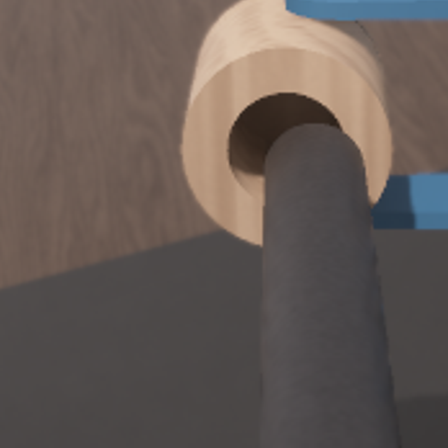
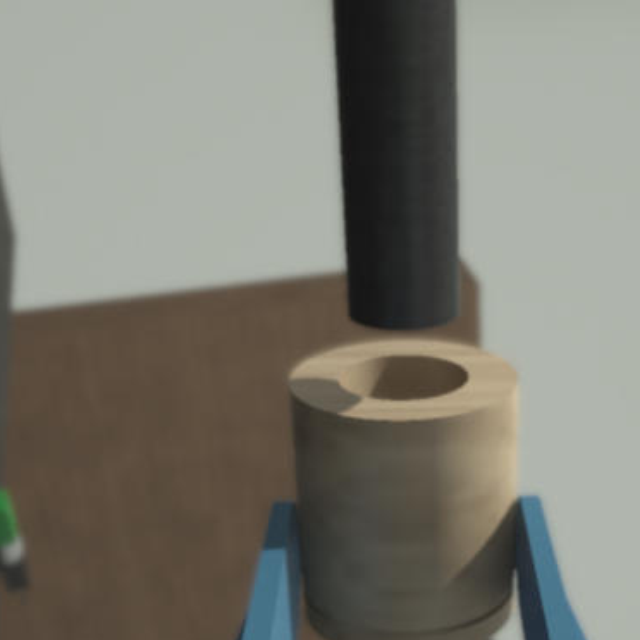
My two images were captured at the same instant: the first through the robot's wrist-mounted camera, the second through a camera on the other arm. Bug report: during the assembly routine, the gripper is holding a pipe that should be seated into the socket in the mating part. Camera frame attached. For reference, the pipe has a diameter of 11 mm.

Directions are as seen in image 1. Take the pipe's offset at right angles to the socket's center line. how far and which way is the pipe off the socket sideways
3.1 mm right
